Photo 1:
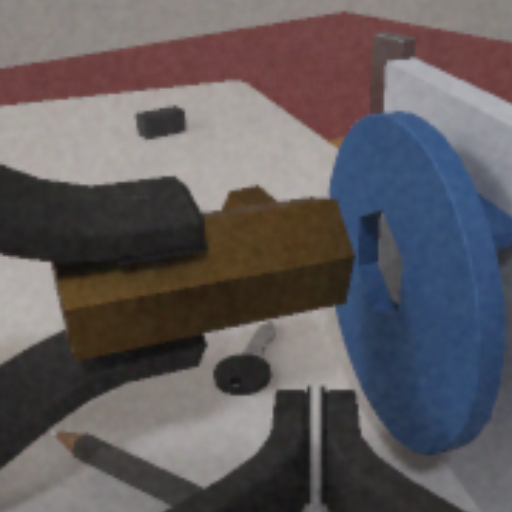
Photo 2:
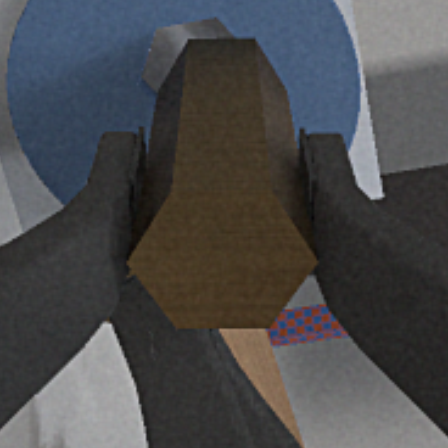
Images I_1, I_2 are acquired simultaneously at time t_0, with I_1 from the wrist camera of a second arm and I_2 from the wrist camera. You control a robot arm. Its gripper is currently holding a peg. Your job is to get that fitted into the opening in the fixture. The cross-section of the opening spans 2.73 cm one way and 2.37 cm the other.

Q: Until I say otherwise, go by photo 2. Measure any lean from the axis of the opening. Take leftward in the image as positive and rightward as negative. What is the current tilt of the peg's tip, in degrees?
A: 3°

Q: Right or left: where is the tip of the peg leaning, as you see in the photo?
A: left

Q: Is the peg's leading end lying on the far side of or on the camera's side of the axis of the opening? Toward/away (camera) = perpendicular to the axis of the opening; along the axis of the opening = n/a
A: Camera's side

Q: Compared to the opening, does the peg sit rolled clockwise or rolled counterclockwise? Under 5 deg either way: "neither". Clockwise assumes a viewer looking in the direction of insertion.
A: Clockwise

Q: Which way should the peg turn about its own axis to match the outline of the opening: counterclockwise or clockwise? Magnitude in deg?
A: Counterclockwise, 11 deg

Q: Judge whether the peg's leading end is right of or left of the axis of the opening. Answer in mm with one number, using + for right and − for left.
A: 5.9

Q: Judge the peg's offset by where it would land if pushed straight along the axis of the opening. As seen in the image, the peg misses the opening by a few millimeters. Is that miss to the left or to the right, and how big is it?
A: To the right, 5.9 mm

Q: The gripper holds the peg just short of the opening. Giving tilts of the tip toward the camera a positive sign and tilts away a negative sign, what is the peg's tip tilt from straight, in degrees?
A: +3°

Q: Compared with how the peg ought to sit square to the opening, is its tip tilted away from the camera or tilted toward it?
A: Toward it
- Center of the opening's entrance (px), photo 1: (378, 263)
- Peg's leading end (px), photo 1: (328, 249)
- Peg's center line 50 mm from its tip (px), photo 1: (103, 289)
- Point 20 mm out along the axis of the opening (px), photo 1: (299, 277)
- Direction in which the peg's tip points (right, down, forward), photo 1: [0.91, -0.21, 0.36]
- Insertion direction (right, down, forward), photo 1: [0.94, -0.20, 0.28]
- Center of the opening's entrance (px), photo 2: (197, 74)
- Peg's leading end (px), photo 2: (222, 90)
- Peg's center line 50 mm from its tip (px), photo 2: (222, 228)
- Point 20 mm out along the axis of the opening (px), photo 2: (189, 106)
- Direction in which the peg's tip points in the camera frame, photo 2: [0.00, -0.39, 0.92]
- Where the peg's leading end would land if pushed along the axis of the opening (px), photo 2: (225, 70)
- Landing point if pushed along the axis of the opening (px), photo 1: (380, 240)

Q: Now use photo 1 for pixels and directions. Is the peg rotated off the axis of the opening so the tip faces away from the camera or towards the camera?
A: Away

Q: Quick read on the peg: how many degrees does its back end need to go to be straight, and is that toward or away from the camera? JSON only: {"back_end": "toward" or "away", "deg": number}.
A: {"back_end": "away", "deg": 5}
